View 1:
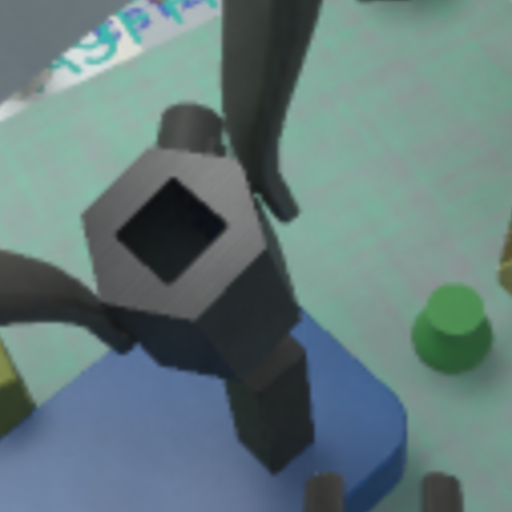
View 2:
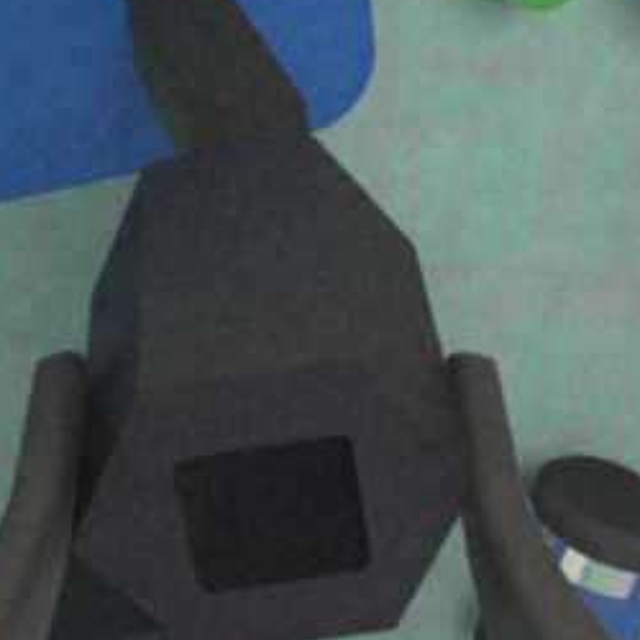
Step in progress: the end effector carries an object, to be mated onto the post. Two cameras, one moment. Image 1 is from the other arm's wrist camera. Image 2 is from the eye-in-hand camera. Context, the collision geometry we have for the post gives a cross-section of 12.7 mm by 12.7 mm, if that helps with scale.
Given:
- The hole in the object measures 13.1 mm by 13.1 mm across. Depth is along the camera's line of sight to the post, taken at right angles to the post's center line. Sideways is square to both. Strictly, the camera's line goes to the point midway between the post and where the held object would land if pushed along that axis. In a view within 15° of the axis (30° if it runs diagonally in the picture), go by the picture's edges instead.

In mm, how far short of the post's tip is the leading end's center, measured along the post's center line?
23.3 mm
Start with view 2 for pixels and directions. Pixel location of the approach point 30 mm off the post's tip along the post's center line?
(334, 306)
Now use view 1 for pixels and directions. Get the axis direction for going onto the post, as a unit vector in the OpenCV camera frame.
[0.00, 0.52, 0.85]
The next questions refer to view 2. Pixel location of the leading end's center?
(252, 269)
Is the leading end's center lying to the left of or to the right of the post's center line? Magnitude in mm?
Left, 5.1 mm
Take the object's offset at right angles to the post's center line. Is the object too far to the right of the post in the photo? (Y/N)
N
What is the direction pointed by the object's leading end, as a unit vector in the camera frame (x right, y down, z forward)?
[-0.05, -0.44, 0.89]
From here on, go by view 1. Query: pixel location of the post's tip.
(261, 350)
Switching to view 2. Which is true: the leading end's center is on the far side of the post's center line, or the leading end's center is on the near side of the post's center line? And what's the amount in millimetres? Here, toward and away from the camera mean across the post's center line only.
Near side, 3.2 mm
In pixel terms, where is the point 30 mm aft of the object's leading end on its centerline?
(271, 493)
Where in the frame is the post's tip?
(254, 161)
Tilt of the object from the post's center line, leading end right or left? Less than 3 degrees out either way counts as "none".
Right
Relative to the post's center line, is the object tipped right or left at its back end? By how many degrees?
Left, 11 degrees
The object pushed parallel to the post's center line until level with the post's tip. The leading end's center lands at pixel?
(199, 160)
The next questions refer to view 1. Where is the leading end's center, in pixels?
(219, 303)
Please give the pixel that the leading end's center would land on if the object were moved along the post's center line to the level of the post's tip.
(232, 364)
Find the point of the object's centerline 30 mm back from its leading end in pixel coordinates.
(175, 236)
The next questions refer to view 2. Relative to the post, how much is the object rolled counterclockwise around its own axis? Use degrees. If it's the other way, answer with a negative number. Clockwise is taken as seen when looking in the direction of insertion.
3
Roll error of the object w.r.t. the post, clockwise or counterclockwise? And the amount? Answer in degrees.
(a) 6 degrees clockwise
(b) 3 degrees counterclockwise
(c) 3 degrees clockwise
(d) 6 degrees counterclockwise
b
